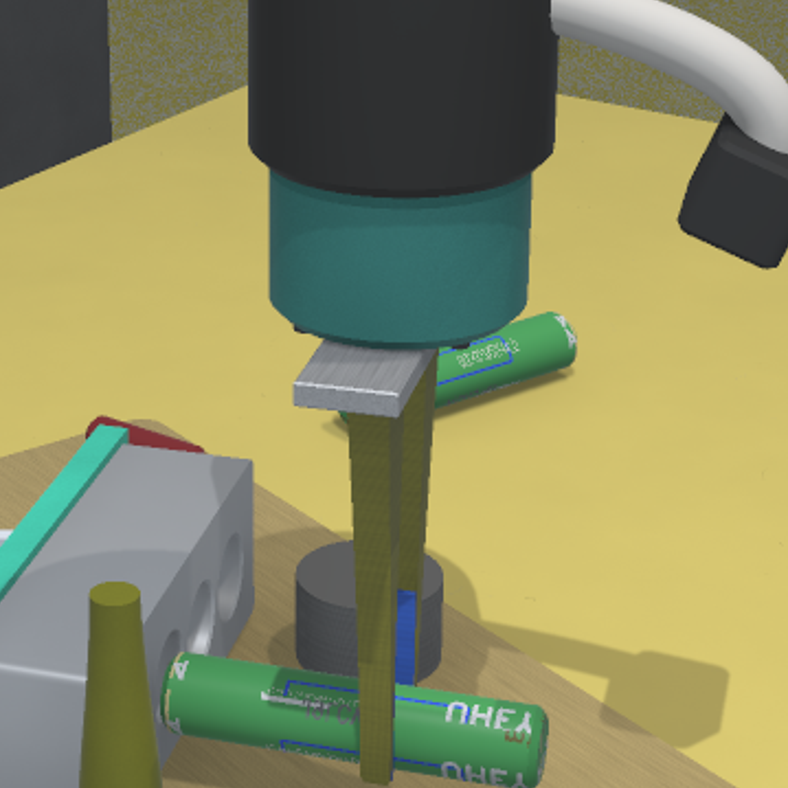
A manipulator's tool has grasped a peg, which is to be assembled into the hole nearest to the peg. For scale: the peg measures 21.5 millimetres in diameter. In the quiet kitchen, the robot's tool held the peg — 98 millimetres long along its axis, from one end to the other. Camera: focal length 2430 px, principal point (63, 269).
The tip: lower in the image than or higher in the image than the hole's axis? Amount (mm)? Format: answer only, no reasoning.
lower, 3 mm
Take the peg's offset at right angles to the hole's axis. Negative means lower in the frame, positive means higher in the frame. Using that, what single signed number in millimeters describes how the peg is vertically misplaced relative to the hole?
-3 mm
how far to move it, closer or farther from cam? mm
farther, 6 mm
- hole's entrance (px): (169, 677)
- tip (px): (170, 691)
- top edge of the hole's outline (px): (176, 632)
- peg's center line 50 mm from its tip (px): (355, 720)
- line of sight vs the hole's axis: 74.4°
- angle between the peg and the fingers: 90.0°
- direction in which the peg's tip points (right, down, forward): [-0.94, -0.09, 0.33]
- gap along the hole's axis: 2 mm
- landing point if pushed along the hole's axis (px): (161, 689)
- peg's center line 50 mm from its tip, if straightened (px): (355, 720)
